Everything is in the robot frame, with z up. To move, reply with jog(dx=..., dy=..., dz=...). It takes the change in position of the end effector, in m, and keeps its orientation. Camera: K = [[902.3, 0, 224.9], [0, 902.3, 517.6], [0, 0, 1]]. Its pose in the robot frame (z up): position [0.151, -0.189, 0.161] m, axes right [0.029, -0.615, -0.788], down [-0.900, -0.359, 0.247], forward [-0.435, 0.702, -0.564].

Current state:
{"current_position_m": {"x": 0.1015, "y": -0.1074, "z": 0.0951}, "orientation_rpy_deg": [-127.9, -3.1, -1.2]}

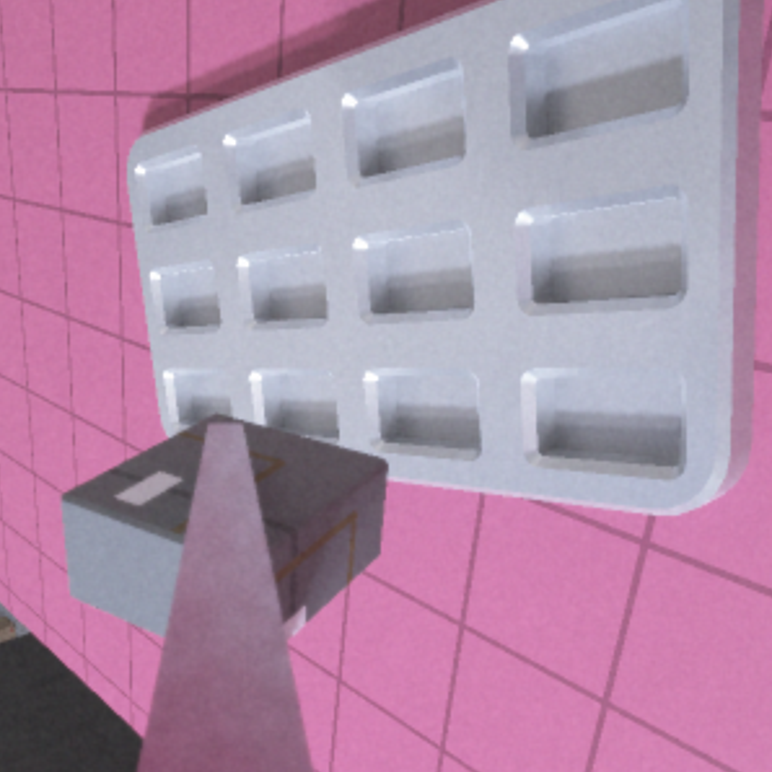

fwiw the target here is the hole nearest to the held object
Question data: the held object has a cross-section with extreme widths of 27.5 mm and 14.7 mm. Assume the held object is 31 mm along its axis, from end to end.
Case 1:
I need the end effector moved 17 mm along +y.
jog(dx=0.0000, dy=0.0170, dz=0.0000)
